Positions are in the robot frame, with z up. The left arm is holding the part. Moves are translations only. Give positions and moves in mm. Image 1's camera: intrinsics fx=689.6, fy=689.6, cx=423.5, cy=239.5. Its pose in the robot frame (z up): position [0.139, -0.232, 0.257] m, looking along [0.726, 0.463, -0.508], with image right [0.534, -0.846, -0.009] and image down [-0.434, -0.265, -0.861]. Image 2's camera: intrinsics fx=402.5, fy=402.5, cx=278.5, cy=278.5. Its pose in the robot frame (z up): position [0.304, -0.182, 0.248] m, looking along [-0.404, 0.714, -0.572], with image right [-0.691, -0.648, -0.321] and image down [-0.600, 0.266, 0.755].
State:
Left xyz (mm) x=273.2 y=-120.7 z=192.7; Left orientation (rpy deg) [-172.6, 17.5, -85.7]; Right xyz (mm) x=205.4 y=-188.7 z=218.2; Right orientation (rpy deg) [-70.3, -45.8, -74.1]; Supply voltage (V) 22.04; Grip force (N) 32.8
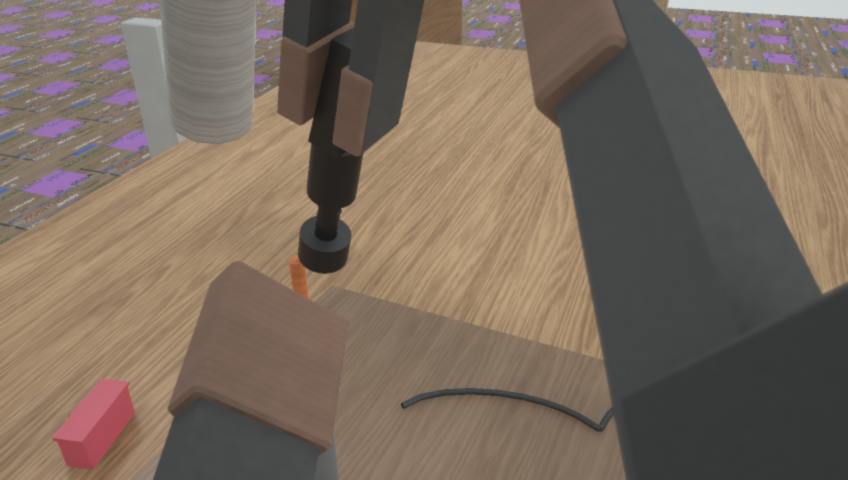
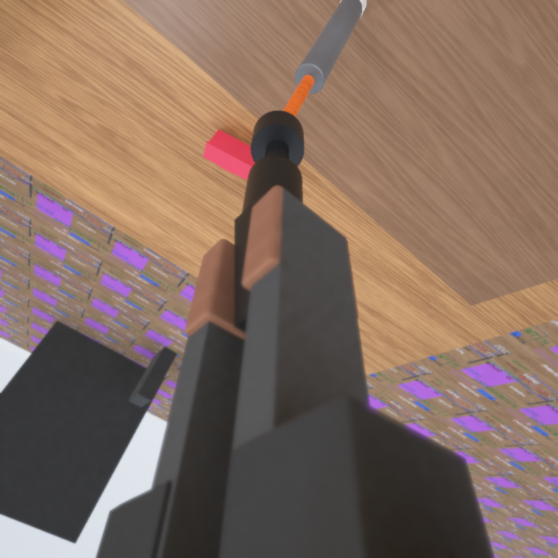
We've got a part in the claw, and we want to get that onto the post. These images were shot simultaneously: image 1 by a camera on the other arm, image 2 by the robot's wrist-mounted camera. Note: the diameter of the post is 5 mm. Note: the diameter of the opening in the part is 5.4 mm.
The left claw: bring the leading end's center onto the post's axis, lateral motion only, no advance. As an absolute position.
x=271.0 y=-111.2 z=192.7
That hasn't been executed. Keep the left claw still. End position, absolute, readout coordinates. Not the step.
x=273.2 y=-120.7 z=192.7
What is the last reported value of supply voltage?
22.04 V
